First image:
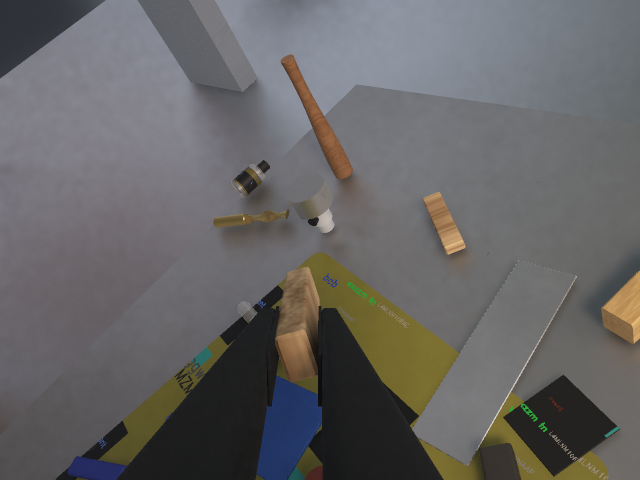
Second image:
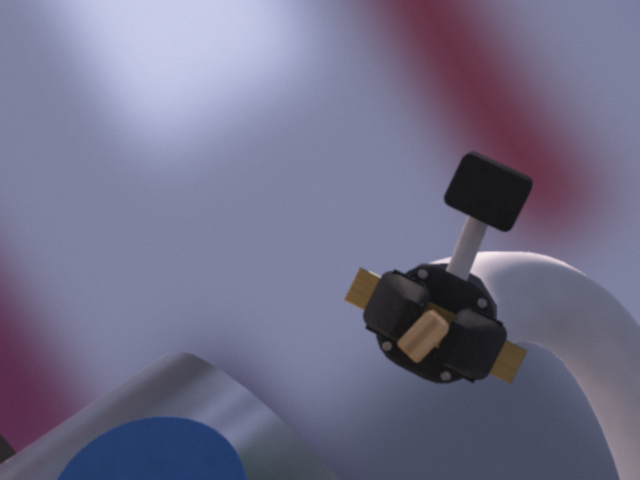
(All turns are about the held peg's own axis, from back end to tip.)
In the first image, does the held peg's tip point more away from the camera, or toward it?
away

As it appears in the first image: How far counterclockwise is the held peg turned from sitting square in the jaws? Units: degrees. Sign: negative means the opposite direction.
17.0
